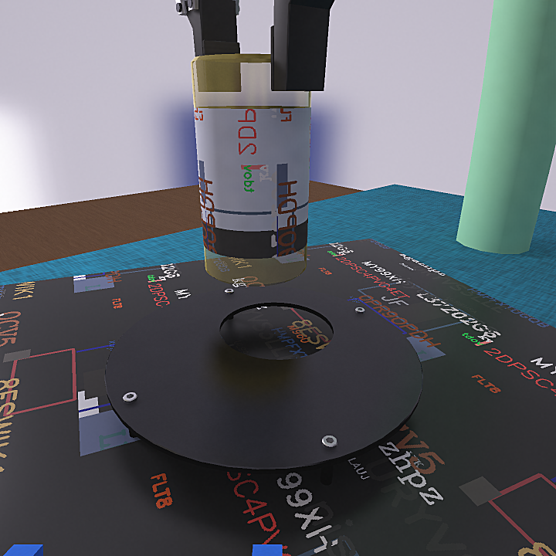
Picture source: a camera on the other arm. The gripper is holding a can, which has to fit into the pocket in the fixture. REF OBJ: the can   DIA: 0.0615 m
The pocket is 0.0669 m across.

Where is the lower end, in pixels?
(256, 267)
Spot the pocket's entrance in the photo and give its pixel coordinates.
(276, 327)
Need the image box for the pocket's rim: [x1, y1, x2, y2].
[219, 302, 333, 359]
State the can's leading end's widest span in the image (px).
94 px
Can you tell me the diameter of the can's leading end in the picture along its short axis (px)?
35 px
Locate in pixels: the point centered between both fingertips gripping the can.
(254, 91)
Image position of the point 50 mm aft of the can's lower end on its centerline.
(254, 185)
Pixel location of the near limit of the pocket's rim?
(277, 359)
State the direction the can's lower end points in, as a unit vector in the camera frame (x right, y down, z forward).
[0.00, 0.92, 0.39]
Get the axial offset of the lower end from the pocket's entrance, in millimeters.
29 mm
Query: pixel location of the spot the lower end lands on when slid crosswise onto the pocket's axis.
(277, 282)
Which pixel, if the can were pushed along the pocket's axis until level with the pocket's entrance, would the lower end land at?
(256, 309)
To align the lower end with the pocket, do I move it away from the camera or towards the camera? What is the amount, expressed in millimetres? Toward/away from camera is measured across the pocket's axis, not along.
towards, 23 mm
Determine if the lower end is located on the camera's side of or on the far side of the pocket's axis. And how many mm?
far side, 23 mm
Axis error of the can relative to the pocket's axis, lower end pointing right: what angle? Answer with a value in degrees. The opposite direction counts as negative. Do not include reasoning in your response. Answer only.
1
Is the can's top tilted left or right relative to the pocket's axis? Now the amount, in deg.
left, 1°
